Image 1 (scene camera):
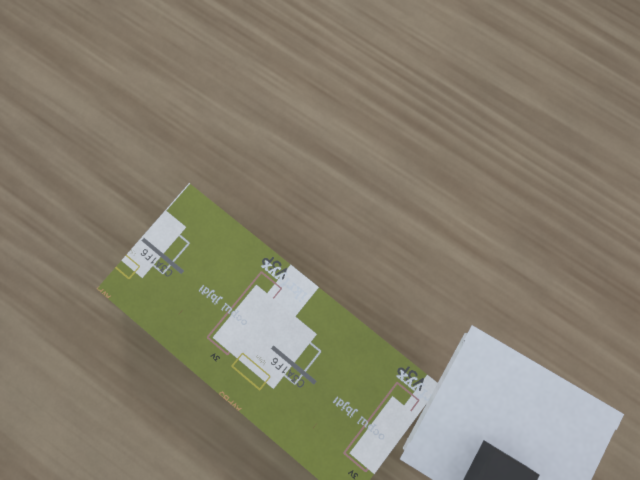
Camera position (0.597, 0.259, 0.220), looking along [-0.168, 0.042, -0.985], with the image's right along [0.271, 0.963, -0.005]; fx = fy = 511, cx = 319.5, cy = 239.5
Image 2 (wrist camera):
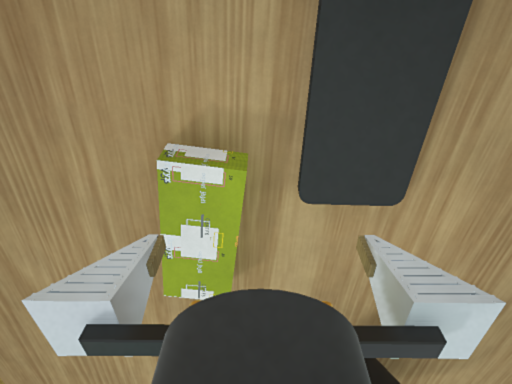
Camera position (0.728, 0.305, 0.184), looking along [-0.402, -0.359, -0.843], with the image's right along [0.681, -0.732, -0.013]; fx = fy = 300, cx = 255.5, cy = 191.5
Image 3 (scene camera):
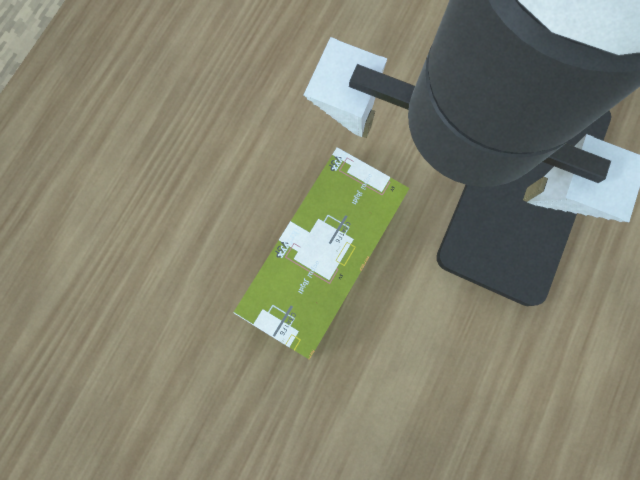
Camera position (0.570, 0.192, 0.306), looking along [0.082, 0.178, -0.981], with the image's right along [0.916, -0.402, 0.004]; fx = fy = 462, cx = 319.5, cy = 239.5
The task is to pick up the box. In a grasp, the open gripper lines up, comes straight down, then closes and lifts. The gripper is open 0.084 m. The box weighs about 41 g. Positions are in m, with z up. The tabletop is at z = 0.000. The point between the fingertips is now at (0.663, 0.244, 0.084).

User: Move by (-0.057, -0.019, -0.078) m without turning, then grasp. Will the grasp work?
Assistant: No.

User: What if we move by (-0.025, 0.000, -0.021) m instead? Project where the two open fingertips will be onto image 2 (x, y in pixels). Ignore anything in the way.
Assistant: (149, 239) and (307, 240)

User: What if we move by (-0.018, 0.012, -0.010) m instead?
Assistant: (128, 233) and (304, 233)

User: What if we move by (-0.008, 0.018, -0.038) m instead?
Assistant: (147, 183) and (304, 183)

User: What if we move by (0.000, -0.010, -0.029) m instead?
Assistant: (195, 213) and (353, 213)

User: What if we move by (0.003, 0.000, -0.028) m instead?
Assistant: (182, 201) and (346, 201)

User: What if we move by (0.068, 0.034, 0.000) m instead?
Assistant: (195, 63) and (469, 61)

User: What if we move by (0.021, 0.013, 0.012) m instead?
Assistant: (159, 213) and (392, 213)

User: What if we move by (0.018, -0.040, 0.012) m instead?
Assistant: (258, 284) and (455, 285)
